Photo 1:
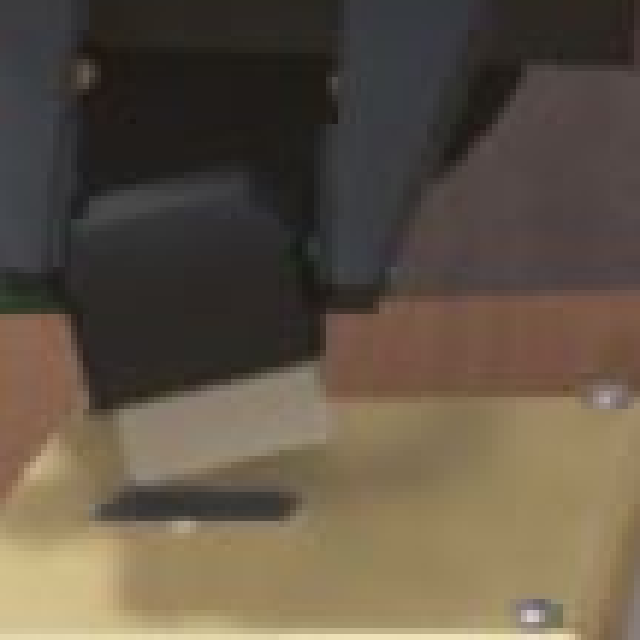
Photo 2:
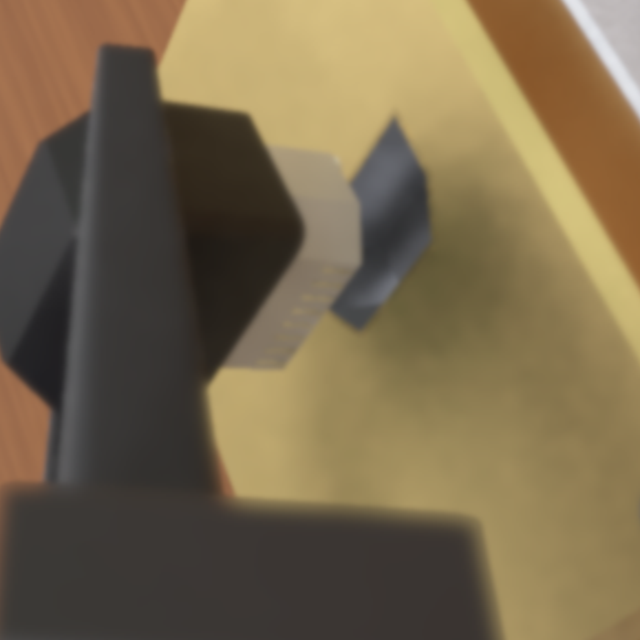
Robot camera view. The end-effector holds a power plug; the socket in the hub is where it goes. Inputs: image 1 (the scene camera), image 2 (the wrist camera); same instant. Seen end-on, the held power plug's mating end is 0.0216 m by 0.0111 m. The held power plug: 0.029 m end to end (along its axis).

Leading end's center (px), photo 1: (232, 446)
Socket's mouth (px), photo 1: (198, 504)
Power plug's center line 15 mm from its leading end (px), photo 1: (198, 316)
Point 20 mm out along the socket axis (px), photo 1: (186, 324)
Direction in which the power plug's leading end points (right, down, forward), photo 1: [0.25, 0.96, 0.11]
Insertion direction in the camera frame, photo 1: [0.07, 1.00, 0.05]
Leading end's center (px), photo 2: (301, 275)
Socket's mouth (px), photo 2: (369, 237)
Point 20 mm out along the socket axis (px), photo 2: (181, 259)
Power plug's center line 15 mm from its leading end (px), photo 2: (165, 265)
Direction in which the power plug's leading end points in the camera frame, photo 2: [0.88, 0.06, 0.47]
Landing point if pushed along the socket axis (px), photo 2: (355, 268)
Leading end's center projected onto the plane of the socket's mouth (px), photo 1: (236, 502)

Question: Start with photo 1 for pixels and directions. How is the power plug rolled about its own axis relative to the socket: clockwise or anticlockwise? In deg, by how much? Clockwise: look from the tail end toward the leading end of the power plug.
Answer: 8 deg anticlockwise

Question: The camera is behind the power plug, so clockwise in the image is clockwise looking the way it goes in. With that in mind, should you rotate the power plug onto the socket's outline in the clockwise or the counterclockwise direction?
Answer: Rotate it in the clockwise direction.

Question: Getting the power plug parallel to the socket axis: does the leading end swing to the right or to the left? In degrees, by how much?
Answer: 11 deg left

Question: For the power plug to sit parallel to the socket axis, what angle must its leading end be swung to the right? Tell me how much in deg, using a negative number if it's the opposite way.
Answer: -11

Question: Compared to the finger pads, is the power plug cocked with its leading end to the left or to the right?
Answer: Right

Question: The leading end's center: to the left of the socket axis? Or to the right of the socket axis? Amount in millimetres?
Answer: 4 mm right

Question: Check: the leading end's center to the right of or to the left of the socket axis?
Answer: Right

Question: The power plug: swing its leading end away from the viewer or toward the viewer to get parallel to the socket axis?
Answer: Toward

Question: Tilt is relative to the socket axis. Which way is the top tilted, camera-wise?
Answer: Toward the camera.

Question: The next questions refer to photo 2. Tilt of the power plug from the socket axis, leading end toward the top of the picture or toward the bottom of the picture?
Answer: Down

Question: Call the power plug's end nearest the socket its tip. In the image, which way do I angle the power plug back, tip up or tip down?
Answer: Tip up
